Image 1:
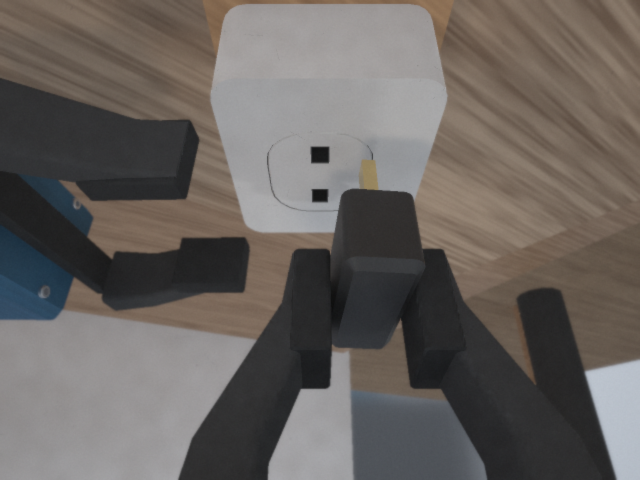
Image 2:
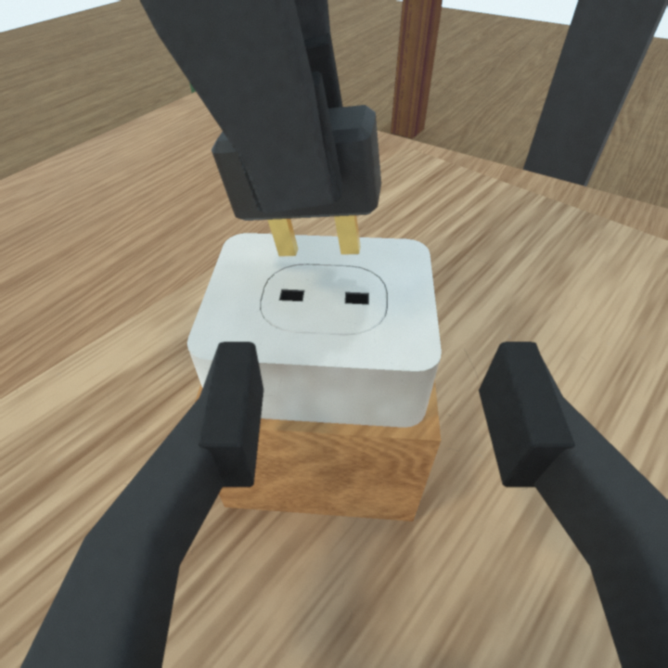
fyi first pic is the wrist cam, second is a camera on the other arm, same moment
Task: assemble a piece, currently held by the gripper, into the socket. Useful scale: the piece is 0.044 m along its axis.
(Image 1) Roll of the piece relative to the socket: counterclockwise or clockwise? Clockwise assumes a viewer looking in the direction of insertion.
Clockwise
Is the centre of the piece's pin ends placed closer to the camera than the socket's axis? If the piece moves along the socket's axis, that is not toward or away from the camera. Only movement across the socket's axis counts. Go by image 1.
Yes
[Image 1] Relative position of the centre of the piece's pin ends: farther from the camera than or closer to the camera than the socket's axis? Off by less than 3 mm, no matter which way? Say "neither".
neither
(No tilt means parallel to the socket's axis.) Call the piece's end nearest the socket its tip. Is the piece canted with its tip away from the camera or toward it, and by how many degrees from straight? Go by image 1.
Tip away from the camera, 9°
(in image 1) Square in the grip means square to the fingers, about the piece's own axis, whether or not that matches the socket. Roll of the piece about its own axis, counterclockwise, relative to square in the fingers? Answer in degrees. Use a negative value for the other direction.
-5
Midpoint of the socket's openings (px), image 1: (320, 176)
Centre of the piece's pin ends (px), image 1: (360, 192)
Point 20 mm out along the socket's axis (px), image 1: (320, 228)
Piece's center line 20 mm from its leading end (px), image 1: (364, 241)
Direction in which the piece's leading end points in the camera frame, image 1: [0.00, -0.79, 0.62]
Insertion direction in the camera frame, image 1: [0.00, -0.87, 0.49]
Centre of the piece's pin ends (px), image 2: (319, 252)
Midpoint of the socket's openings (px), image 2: (324, 296)
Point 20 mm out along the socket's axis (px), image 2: (323, 248)
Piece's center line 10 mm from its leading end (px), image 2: (314, 228)
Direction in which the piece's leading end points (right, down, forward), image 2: [0.16, 0.67, 0.72]
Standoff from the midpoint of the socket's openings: 8.2 mm
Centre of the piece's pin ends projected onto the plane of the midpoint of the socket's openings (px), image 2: (320, 271)
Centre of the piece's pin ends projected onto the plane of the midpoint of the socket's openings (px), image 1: (359, 171)
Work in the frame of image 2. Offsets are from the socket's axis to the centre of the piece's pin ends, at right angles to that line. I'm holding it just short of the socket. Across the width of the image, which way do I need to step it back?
To the right.
